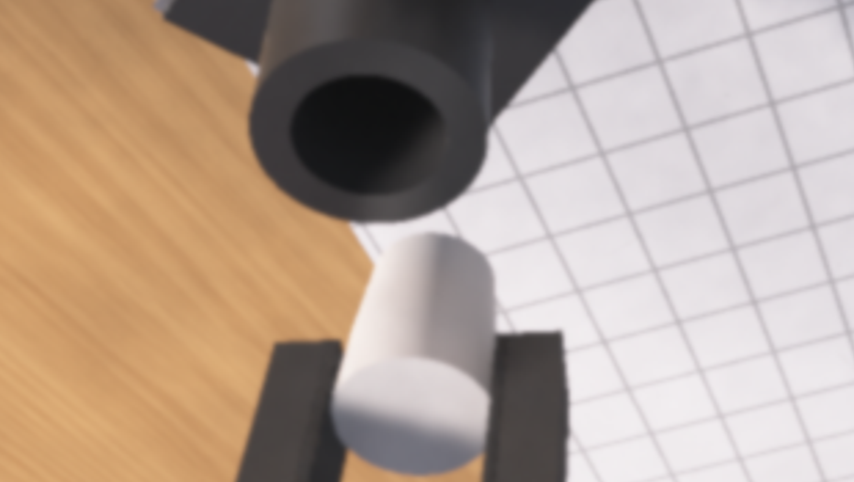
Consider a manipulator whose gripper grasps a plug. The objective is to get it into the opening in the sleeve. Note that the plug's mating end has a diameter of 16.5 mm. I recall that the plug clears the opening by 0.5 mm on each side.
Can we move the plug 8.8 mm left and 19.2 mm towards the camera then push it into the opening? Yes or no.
No. Tilt the plug's back end 4° right and 5° away from the camera, pivoting on its leading end. Then make that move, and slide it straight in.
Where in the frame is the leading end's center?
(435, 280)
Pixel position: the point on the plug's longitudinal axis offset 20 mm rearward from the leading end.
(417, 396)
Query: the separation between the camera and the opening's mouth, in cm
16.2 cm
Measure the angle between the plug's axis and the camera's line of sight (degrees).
39°
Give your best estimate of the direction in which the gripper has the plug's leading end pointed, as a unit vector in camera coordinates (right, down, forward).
[0.02, -0.60, 0.80]
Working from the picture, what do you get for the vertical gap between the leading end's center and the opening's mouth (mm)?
2.3 mm
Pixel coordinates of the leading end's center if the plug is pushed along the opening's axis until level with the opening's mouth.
(436, 266)
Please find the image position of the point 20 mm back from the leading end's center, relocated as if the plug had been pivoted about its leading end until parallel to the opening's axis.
(428, 409)
